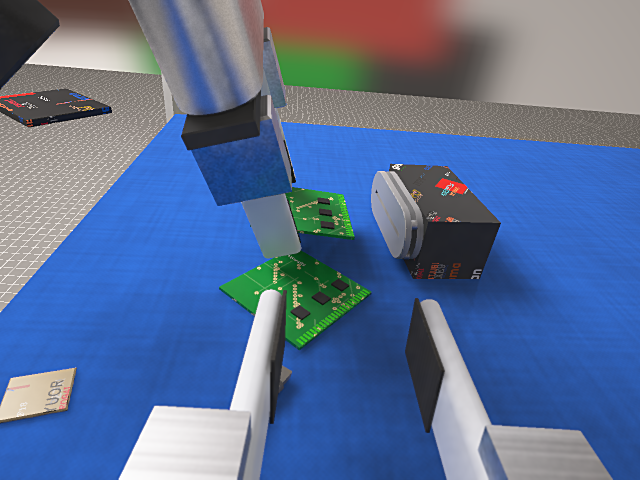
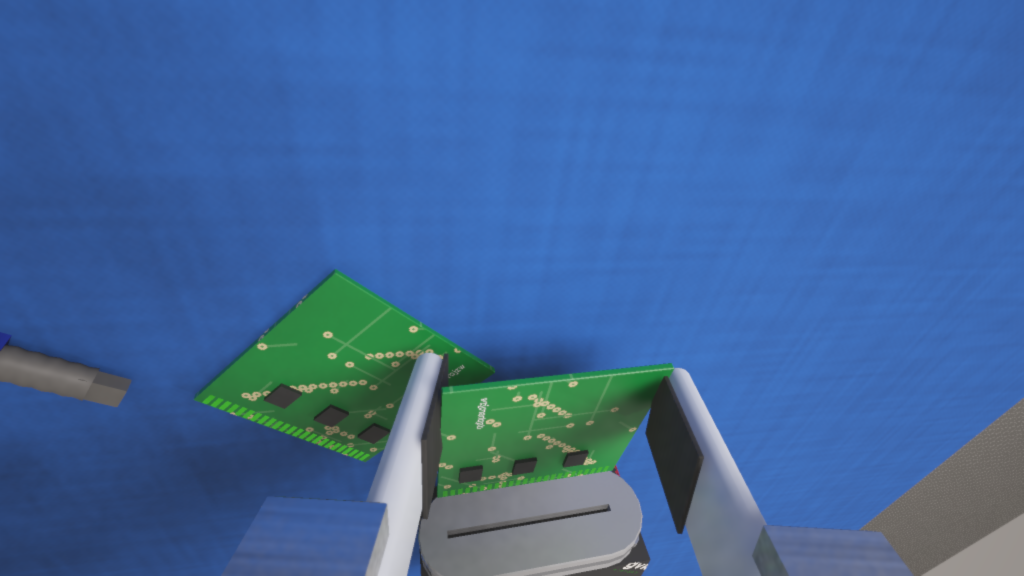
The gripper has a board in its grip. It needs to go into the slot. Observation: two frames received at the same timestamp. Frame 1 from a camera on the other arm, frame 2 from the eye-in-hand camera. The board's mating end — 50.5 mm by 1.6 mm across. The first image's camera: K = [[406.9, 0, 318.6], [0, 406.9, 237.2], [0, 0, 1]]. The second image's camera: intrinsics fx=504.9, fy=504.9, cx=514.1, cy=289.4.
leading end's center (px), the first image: [348, 215]
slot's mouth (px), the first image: [386, 211]
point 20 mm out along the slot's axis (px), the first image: [351, 210]
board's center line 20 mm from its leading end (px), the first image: [312, 210]
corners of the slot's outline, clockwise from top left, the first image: [376, 189], [399, 234], [398, 237], [375, 192]
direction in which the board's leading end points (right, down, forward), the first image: [0.98, 0.13, 0.14]
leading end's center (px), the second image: [527, 481]
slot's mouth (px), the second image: [531, 520]
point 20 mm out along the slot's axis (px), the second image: [536, 488]
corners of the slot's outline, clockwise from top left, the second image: [447, 530], [608, 503], [611, 510], [447, 538]
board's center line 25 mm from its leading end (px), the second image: [542, 438]
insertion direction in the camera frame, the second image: [-0.05, 0.75, 0.66]
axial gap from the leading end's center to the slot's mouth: 21.8 mm
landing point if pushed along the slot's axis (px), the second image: [522, 516]
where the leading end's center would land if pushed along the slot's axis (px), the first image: [386, 216]
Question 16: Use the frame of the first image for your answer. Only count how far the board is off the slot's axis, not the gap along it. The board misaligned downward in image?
Yes
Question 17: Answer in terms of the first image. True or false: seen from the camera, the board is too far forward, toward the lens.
True
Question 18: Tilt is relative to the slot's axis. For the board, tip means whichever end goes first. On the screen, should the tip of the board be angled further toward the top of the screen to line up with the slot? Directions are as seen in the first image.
Yes
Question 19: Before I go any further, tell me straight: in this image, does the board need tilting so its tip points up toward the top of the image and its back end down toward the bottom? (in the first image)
Yes
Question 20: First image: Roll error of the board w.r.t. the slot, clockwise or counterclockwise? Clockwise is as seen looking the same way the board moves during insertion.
counterclockwise
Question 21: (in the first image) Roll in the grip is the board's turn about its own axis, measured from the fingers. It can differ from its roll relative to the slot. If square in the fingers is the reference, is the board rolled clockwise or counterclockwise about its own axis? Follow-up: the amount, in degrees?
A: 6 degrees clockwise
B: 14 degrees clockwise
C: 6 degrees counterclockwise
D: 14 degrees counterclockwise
D
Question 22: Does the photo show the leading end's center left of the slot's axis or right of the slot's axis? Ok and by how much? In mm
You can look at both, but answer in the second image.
left, 2.7 mm
